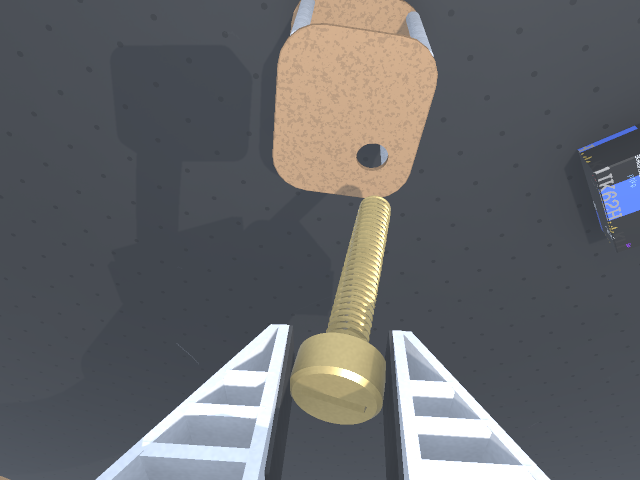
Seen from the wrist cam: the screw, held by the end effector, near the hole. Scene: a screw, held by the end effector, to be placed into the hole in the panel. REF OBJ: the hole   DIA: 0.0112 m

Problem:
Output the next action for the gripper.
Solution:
Swing the screw's back end 9° right and 4° away from the camera, pivoting on its tip. Move the screw 1.9 mm towards the camera. Then slide it straight in.

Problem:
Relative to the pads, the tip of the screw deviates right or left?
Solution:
Right
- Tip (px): (375, 208)
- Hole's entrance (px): (372, 157)
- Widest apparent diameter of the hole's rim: 32 px
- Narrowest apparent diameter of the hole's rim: 27 px
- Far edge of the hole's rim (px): (372, 170)
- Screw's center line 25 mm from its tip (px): (363, 260)
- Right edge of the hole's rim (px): (388, 156)
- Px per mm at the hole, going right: 2.9
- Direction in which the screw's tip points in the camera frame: [0.20, -0.61, 0.77]
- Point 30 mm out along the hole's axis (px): (375, 210)
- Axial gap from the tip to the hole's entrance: 26.3 mm
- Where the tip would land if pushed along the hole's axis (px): (372, 162)
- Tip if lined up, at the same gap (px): (374, 203)
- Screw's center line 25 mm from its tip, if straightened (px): (378, 265)
